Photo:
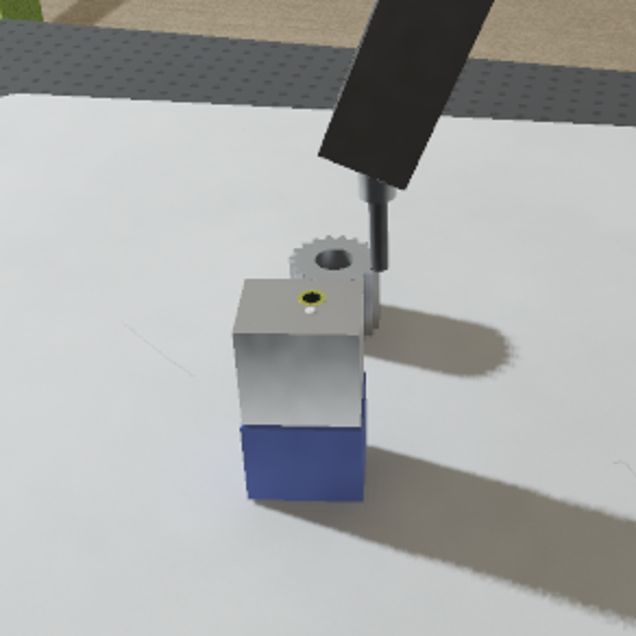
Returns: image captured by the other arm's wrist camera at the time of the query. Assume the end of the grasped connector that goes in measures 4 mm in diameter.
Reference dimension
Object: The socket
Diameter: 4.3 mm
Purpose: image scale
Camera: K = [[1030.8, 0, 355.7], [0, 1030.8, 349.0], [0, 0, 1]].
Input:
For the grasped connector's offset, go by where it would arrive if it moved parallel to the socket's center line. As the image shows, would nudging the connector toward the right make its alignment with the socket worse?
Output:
Yes
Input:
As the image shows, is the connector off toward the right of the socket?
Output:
Yes
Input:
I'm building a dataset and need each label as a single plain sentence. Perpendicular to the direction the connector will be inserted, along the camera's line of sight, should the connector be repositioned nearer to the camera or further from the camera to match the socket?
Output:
It should be repositioned further from the camera.
